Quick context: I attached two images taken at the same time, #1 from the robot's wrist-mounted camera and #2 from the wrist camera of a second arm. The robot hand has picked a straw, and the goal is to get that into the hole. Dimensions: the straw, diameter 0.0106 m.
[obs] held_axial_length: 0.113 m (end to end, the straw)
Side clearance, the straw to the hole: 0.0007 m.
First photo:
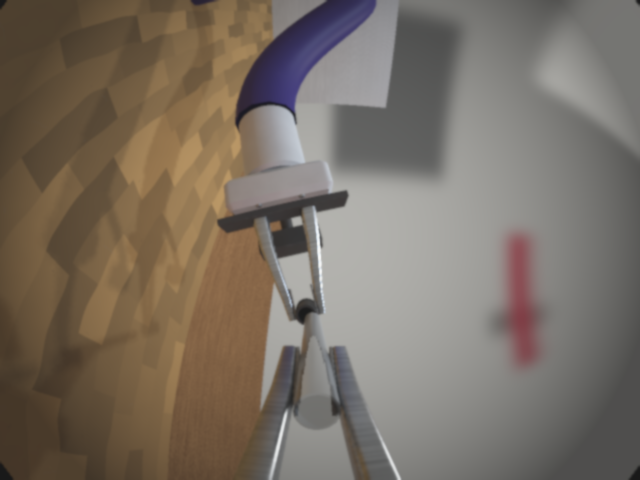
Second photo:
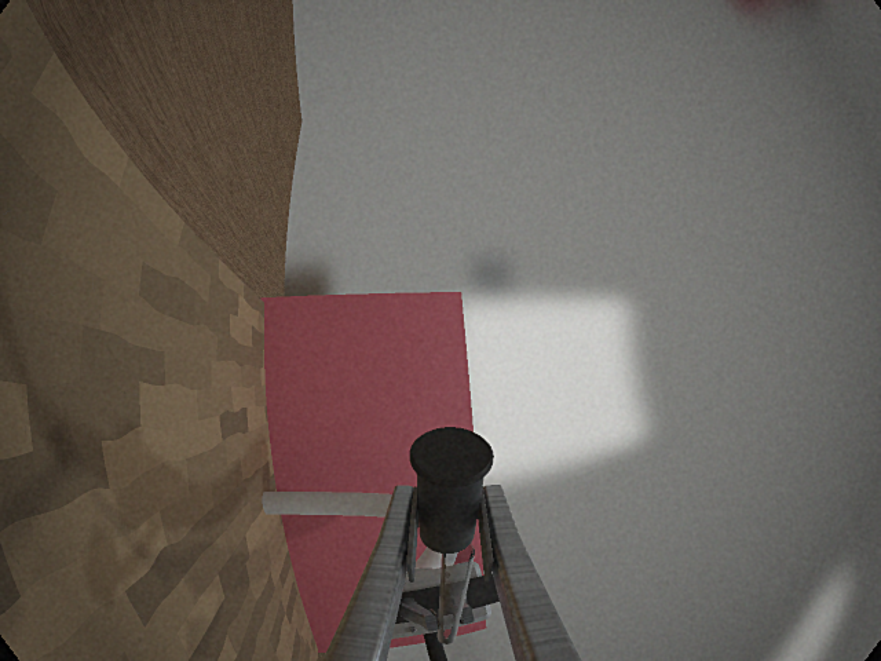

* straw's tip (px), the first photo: [312, 320]
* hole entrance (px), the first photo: [306, 315]
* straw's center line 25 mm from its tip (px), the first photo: [313, 328]
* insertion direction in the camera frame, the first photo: [-0.04, 0.15, 0.99]
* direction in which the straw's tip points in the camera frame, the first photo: [-0.04, 0.15, 0.99]
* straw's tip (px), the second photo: [458, 551]
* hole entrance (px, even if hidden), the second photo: [446, 531]
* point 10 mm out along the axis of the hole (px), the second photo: [445, 548]
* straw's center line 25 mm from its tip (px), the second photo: [454, 580]
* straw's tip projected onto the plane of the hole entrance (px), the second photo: [461, 526]
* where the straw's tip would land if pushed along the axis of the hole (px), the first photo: [312, 316]
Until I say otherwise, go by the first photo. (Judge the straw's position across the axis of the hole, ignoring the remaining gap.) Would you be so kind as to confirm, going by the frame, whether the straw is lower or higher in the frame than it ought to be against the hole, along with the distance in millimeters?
Lower, 0.9 mm
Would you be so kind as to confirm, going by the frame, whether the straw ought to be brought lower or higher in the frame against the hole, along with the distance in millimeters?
Higher, 0.9 mm
